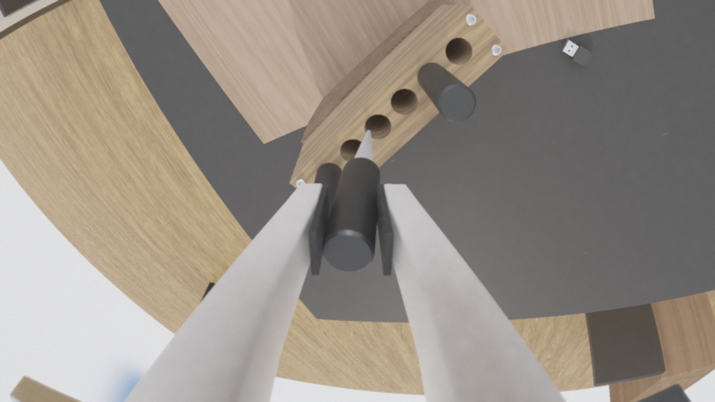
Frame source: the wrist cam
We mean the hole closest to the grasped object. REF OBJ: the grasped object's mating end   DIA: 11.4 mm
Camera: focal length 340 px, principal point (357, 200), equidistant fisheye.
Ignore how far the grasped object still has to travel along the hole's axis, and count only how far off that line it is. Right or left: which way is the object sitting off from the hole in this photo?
left
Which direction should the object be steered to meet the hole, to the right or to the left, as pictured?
It should be steered to the right.
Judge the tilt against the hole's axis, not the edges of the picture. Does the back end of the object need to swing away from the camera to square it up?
Yes
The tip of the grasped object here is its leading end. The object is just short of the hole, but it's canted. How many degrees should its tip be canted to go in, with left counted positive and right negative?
+5°
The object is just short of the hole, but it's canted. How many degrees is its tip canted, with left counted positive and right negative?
-5°
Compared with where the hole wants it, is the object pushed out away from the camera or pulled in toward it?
Pushed out
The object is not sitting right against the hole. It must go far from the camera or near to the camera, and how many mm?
Near to the camera, by 2 mm.
